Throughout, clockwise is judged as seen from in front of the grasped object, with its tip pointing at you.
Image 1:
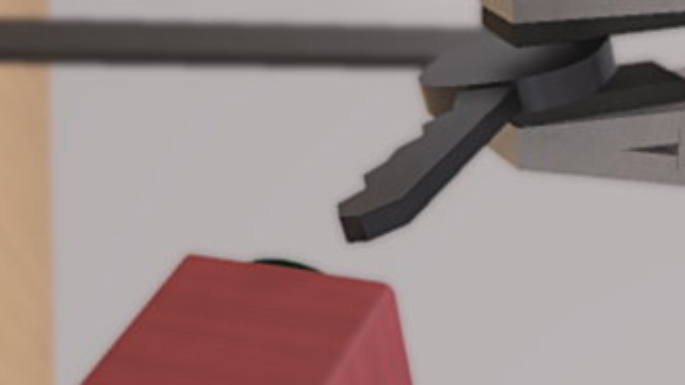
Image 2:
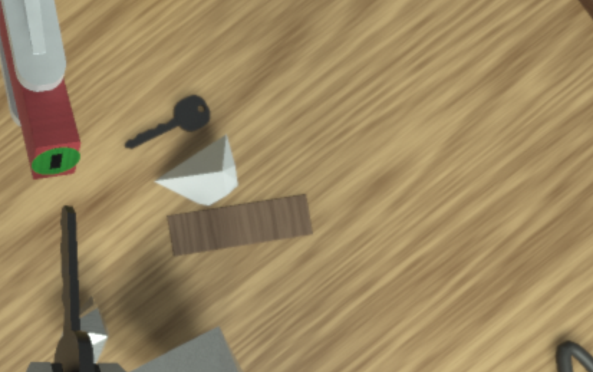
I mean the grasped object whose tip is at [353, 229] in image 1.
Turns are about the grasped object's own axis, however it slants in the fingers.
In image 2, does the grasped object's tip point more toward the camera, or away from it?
Away

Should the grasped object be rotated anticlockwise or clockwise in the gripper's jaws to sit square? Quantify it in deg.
13° clockwise
